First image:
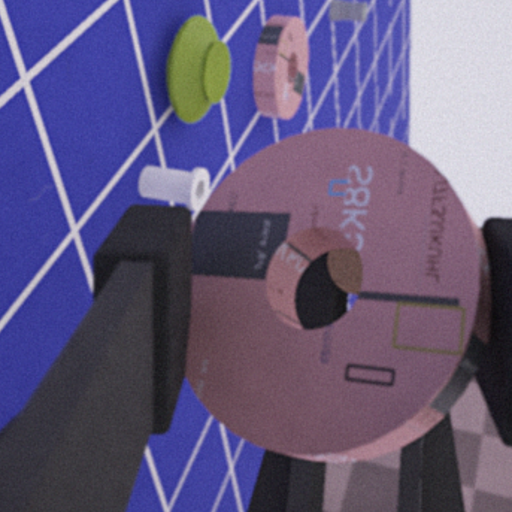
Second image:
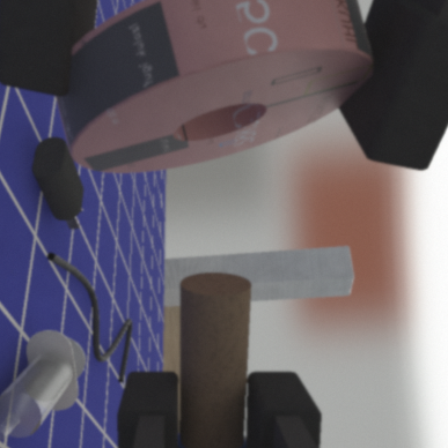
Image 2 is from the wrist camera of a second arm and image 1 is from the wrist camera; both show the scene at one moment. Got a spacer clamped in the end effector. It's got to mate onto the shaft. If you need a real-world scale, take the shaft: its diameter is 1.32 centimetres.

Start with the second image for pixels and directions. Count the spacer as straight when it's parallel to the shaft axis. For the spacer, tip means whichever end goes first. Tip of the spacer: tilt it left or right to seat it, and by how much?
Left by 16°
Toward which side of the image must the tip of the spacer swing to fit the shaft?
Left
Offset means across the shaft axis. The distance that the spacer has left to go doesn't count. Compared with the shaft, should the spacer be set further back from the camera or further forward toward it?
Further back
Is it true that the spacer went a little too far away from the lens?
No
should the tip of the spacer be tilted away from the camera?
yes
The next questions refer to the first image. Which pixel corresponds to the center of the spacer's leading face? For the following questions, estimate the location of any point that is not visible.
(338, 295)
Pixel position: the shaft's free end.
(360, 262)
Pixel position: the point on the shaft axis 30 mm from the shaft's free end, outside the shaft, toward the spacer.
(339, 279)
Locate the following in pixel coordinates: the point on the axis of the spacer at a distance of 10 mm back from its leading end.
(315, 278)
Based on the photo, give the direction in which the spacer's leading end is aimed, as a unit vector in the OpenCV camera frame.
[0.40, 0.44, 0.81]
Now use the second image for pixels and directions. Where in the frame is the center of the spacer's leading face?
(220, 123)
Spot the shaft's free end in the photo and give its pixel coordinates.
(215, 283)
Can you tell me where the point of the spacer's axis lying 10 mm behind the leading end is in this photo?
(204, 64)
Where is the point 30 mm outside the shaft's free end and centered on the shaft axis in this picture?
(220, 115)
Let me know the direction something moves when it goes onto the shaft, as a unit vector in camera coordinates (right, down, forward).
[0.00, 0.94, 0.35]
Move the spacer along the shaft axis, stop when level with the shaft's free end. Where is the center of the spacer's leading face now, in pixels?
(215, 288)
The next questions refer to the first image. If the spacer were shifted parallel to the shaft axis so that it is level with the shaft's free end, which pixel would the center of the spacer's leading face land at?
(358, 275)
